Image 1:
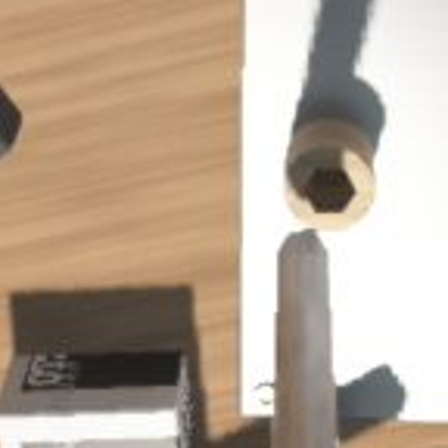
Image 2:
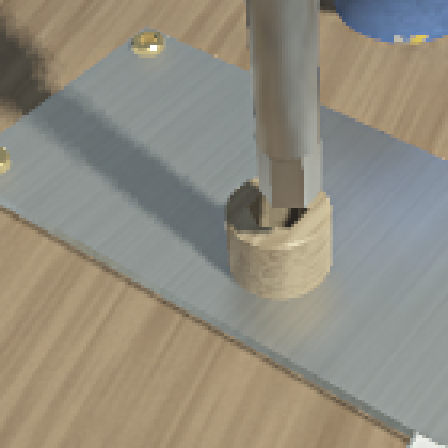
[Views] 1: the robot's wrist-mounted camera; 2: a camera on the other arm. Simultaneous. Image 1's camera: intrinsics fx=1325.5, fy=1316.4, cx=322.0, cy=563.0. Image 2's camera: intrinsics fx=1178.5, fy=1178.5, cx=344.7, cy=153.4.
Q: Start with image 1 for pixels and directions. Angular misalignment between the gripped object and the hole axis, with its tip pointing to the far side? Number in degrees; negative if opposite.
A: 1
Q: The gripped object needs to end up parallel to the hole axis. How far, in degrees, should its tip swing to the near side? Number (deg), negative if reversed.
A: 1
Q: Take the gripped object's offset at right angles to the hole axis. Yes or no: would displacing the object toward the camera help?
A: Yes
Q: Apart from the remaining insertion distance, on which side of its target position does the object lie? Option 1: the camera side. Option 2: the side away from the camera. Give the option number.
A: 2
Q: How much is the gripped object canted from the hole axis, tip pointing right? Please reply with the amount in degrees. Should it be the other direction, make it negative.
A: -1
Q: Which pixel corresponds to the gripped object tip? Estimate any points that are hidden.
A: [302, 249]
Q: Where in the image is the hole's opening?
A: [329, 190]
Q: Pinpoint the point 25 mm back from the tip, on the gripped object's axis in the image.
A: [303, 323]
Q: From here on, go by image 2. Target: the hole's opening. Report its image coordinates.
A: [277, 208]
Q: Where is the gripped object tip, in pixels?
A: [290, 191]
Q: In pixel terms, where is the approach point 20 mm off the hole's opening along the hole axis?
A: [272, 106]
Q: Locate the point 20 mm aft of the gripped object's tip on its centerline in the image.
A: [285, 78]
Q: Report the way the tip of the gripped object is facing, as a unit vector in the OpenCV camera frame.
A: [0.00, 0.75, 0.66]
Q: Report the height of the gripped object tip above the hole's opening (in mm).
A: 10.1
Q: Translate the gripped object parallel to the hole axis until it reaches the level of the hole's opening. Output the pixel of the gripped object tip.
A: [292, 241]
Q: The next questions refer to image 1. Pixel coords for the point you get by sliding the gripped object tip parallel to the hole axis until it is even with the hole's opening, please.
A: [303, 222]
